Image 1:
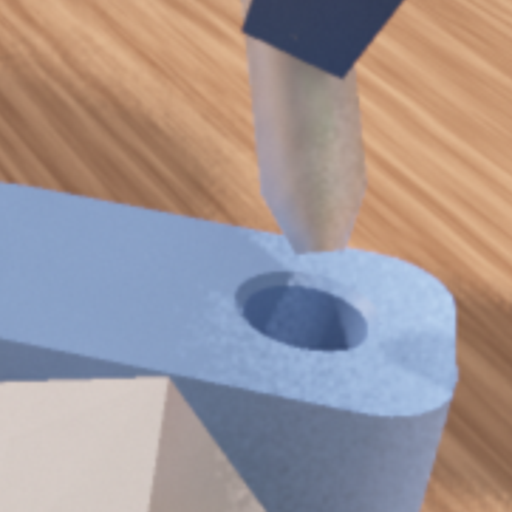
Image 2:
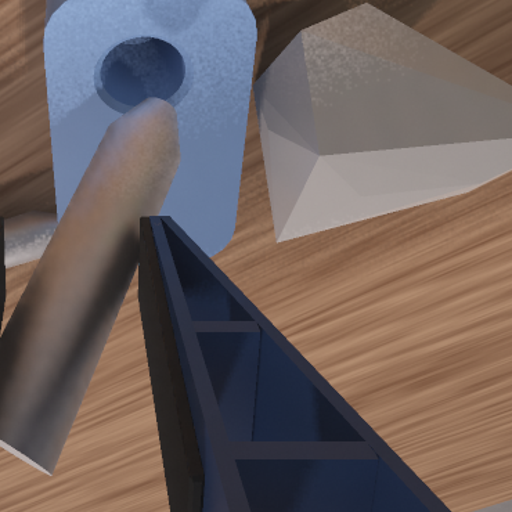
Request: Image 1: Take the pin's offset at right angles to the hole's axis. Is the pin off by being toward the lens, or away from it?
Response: Toward the lens, 2.0 mm.
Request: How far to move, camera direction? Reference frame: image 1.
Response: 2.0 mm away from the camera.
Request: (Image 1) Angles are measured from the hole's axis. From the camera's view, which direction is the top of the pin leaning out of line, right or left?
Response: Left
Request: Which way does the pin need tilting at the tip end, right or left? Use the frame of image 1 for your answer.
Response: Left
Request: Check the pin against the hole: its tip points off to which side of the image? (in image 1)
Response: Right
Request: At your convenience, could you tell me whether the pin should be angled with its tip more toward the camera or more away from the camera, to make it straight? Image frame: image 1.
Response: Away
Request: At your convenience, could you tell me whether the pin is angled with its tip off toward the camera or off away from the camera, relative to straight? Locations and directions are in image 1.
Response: Toward
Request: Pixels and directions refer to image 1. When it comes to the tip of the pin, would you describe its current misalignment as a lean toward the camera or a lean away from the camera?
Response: Toward
